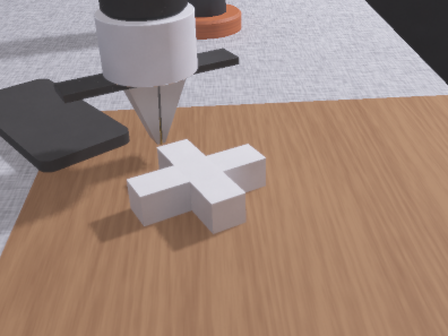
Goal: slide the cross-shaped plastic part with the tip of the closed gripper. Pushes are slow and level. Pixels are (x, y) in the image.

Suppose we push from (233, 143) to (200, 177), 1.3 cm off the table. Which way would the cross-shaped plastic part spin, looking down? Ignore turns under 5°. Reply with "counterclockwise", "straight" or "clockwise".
straight
